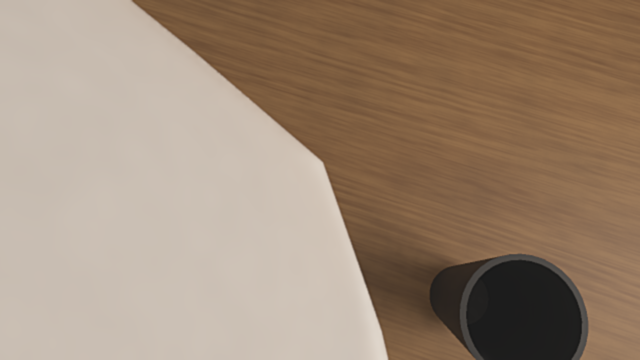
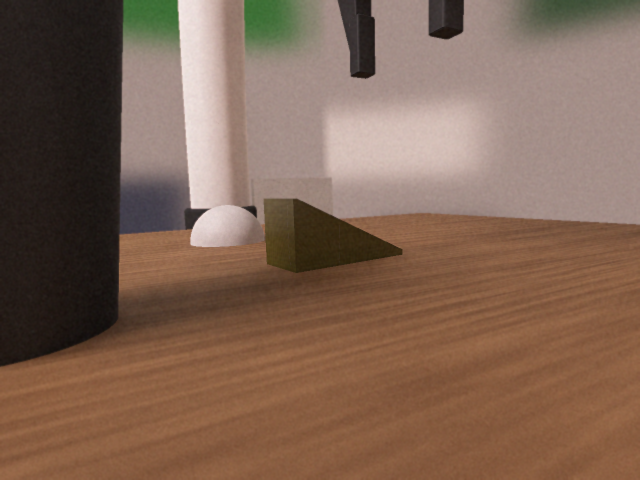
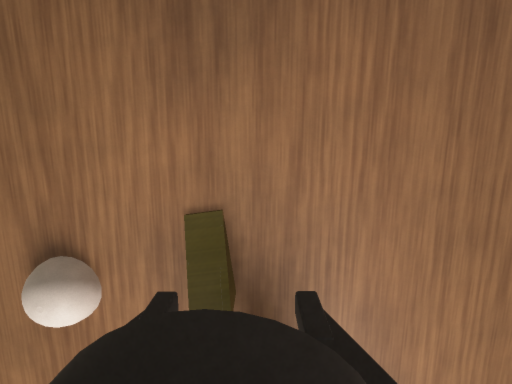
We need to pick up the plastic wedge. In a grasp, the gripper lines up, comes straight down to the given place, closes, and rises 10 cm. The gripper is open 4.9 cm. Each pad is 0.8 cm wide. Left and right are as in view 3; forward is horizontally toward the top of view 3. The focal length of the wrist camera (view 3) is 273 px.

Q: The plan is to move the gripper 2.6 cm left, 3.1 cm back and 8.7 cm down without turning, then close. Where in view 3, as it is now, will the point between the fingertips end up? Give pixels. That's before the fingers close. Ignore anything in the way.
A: (212, 272)

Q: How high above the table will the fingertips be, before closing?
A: 0.8 cm

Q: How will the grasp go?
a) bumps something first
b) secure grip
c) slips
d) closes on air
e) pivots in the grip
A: b

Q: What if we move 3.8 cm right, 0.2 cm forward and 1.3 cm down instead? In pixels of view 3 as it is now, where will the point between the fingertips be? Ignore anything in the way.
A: (319, 282)

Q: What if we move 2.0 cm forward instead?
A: (235, 257)

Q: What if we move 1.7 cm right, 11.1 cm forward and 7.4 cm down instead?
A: (272, 67)

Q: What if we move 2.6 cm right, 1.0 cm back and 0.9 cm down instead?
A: (294, 310)
